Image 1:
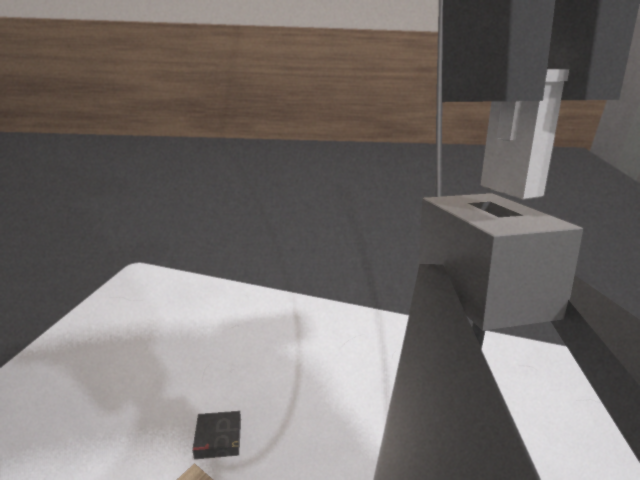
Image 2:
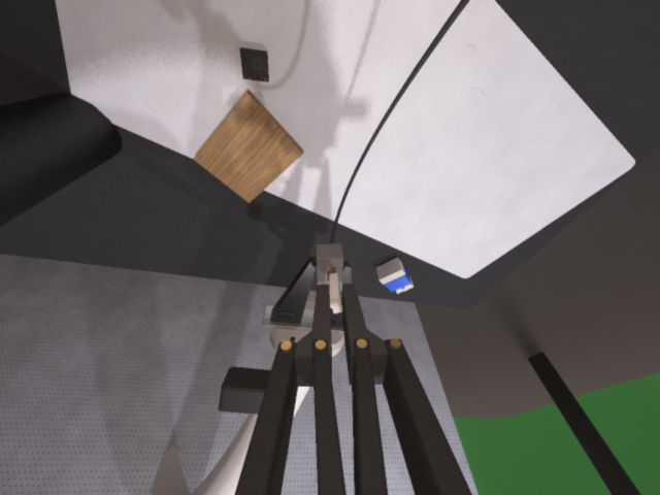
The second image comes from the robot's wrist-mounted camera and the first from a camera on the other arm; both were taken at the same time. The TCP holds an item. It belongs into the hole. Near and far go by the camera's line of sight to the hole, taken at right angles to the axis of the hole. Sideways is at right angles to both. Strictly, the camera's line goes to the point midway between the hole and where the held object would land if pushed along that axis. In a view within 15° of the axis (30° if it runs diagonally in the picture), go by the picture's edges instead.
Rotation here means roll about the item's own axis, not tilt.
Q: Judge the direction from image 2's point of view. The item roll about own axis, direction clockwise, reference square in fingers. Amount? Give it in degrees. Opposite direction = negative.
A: -11
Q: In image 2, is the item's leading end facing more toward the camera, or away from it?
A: Away
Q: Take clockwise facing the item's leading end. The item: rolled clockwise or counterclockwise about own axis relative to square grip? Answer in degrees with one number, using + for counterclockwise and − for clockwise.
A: -11
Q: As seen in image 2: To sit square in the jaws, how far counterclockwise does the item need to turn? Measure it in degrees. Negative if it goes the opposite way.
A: -11
